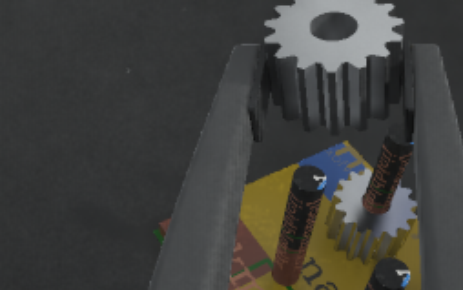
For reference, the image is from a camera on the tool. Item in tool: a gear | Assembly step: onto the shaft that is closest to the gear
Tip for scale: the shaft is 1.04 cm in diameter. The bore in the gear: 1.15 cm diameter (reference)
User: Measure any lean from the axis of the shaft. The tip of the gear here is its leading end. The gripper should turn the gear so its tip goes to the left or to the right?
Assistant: So the tip goes to the left.
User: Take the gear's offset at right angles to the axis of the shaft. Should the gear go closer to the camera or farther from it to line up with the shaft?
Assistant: Farther
